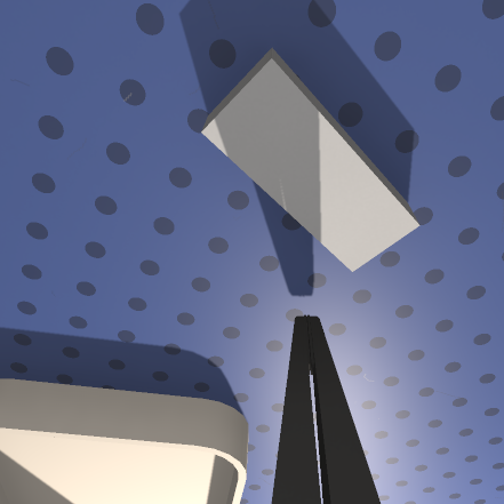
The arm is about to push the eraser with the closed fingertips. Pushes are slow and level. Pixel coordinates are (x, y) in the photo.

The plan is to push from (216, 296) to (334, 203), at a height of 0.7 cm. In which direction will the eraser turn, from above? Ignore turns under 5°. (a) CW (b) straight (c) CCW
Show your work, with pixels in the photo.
In the photo, it goes mostly right.
The center of mass is at (316, 171).
The push's line passes below the center of mass.
Pushing right, below the center of mass, turns it counterclockwise.
Answer: c
